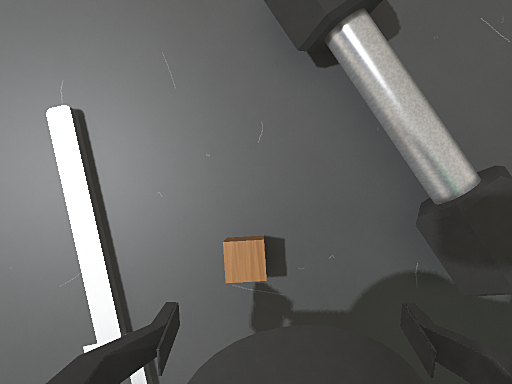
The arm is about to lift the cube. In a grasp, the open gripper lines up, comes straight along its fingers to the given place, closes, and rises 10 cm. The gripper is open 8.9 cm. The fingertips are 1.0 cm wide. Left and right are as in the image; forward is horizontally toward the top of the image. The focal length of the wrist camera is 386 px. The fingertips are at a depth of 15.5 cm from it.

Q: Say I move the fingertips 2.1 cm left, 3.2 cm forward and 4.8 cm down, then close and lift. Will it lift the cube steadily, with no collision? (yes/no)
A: no
